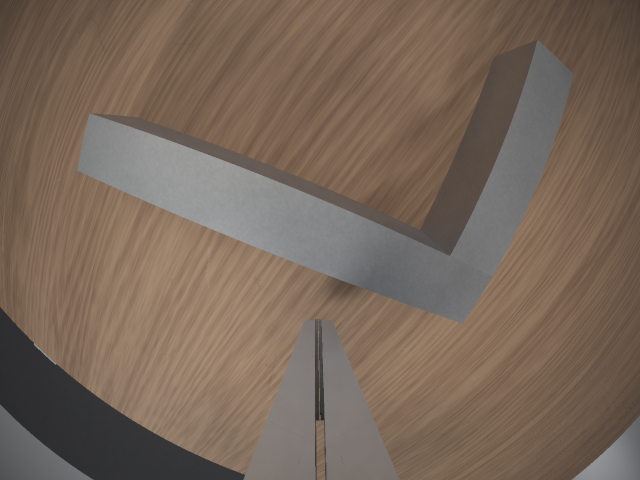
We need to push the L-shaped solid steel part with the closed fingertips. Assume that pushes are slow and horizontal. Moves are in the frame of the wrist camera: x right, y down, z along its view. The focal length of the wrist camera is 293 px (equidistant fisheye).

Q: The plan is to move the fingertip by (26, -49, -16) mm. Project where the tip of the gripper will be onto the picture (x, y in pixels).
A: (410, 164)

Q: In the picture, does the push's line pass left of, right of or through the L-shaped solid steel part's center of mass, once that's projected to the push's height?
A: Right of it

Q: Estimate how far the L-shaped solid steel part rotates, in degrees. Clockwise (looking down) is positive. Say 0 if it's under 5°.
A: -25
